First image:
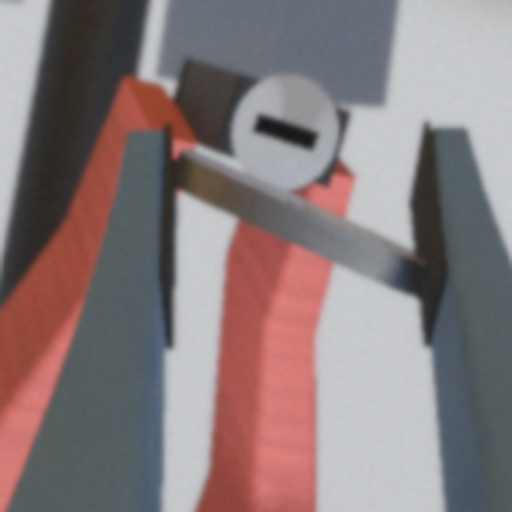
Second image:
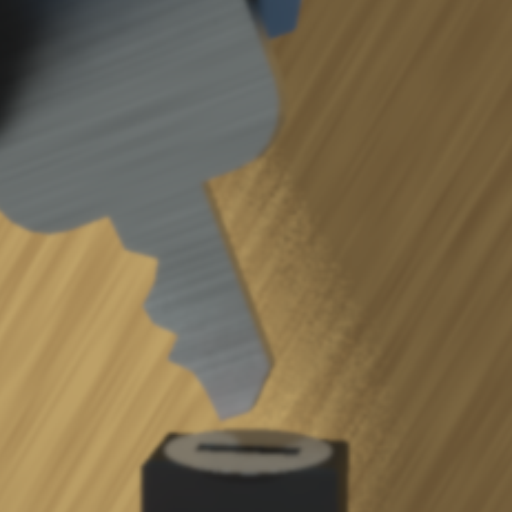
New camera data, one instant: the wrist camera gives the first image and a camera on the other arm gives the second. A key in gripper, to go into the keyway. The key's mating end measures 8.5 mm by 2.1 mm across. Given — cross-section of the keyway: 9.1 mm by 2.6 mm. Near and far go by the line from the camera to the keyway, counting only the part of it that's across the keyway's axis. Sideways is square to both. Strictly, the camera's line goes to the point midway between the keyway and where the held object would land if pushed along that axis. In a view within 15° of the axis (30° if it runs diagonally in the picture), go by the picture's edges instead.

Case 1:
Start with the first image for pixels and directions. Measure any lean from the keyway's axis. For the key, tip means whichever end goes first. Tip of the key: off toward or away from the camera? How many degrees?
Away, 22°

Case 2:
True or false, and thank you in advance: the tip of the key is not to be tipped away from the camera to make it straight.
True

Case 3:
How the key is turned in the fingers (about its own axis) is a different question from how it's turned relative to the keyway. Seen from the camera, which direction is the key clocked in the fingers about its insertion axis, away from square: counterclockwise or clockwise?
clockwise

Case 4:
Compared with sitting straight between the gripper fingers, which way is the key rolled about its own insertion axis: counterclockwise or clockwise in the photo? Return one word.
clockwise

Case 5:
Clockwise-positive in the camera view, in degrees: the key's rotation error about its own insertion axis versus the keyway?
6°

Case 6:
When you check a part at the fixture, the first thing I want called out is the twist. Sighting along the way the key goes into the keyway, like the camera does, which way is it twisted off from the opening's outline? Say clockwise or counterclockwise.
clockwise

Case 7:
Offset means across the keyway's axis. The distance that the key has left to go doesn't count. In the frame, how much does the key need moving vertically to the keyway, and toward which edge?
8 mm, toward the top edge

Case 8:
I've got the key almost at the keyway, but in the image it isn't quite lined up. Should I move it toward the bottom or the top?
top

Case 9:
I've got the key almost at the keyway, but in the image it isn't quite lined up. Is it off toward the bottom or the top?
bottom
